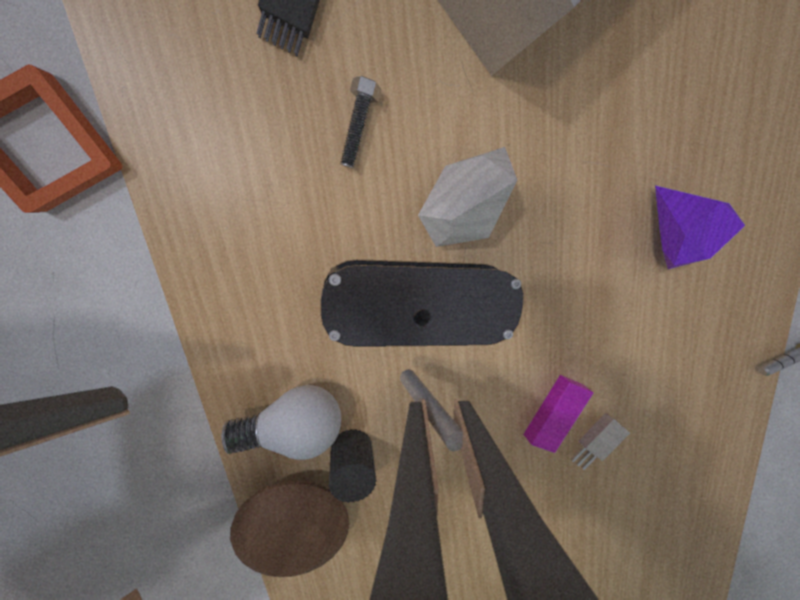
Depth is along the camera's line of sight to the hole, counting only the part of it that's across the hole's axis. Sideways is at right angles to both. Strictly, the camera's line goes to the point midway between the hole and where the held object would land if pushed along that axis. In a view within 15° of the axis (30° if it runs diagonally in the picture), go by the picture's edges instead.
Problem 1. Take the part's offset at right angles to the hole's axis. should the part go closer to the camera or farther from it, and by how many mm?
closer to the camera, 17.1 mm
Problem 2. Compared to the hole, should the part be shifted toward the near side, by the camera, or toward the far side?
Toward the near side, 17.1 mm.
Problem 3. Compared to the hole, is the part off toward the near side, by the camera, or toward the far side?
Toward the far side, 17.1 mm.
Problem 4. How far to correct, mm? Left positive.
-16.2 mm
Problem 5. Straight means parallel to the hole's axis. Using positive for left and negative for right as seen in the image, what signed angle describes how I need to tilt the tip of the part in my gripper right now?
-9°
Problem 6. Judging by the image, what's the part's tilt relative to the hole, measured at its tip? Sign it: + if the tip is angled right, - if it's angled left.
-9°
